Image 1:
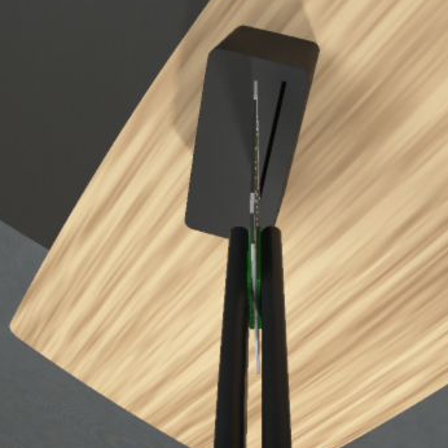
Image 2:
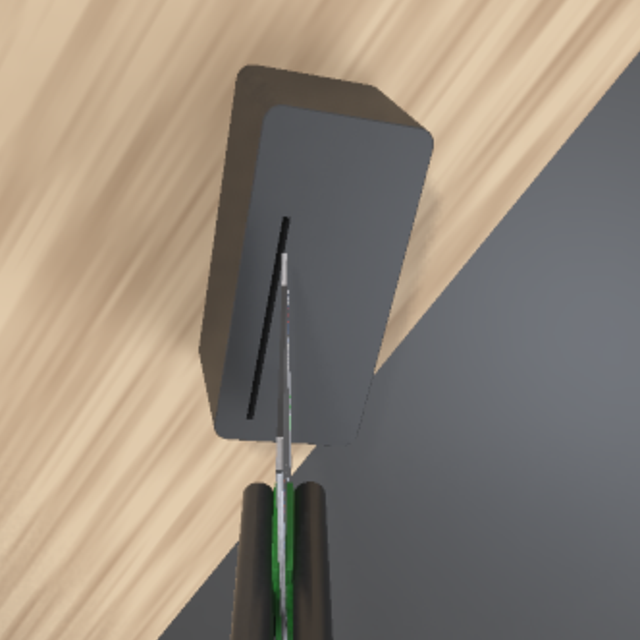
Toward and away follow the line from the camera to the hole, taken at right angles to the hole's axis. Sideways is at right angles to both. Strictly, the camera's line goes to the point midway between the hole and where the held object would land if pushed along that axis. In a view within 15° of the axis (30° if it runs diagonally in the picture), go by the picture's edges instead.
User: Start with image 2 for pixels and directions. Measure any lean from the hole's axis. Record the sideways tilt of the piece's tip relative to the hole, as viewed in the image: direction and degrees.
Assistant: Right, 10°
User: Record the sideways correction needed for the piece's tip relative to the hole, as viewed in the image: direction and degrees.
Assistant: Left, 10°
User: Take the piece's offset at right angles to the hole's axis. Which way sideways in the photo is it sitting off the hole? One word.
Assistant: right
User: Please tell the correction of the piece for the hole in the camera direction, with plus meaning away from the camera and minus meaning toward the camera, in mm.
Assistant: -5 mm
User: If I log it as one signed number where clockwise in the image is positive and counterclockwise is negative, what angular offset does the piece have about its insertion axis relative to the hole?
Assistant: -12°
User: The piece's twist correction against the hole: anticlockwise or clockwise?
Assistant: The twist correction is clockwise.
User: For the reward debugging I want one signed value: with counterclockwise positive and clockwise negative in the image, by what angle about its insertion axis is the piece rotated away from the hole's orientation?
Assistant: 12°
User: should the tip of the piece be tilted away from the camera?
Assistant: no
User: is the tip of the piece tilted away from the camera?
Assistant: yes
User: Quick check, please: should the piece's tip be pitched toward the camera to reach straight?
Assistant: Yes
